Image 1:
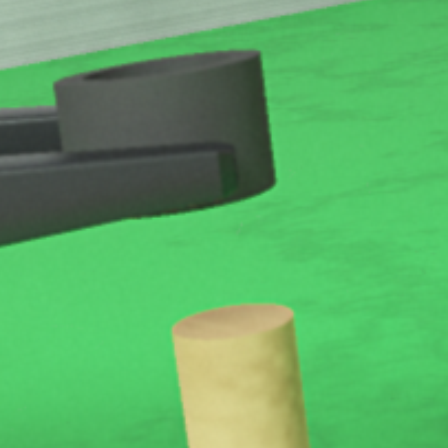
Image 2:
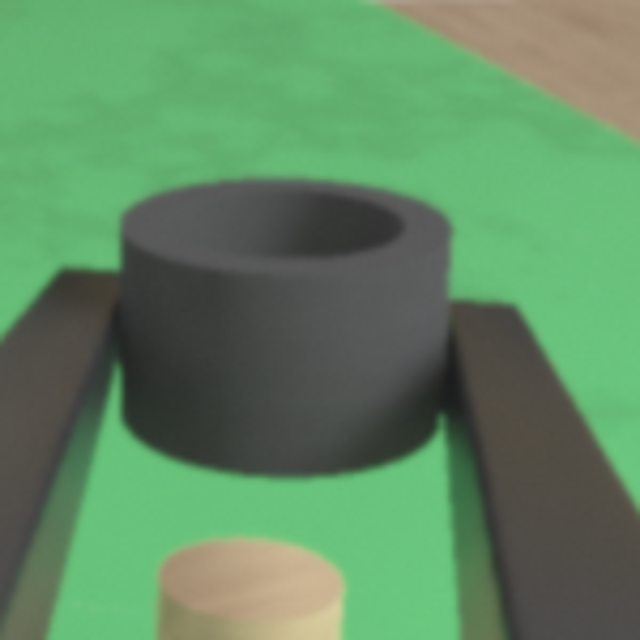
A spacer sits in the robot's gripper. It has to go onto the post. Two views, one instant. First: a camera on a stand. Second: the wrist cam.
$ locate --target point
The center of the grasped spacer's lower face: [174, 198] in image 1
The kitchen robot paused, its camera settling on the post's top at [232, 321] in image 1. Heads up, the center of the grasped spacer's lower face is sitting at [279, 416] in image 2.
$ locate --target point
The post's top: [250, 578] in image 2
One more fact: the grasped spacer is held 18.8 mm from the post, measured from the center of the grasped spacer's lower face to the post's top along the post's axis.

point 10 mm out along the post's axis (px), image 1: [223, 252]
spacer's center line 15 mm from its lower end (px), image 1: [159, 87]
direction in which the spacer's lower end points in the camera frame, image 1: [0.15, 0.93, 0.34]
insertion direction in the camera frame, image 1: [0.15, 0.92, 0.37]
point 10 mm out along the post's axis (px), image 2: [257, 481]
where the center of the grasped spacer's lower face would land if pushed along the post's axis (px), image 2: [265, 606]
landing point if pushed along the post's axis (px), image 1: [193, 329]
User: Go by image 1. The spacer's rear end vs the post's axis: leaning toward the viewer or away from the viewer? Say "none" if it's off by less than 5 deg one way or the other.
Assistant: none
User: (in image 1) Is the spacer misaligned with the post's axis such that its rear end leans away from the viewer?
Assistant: yes
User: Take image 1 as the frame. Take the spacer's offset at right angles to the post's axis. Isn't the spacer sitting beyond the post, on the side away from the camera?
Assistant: No
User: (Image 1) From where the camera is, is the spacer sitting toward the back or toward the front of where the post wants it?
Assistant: front
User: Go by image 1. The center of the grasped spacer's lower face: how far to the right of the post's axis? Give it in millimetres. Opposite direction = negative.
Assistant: -5.6
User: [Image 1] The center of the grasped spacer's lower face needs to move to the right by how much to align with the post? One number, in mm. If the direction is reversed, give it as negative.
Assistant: 5.6
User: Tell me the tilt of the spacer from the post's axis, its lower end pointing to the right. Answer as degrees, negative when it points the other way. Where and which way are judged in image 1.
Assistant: 0
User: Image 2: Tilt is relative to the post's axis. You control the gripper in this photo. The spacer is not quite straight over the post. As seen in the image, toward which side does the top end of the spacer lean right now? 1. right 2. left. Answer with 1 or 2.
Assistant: 2
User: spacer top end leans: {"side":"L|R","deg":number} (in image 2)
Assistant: {"side":"L","deg":2}
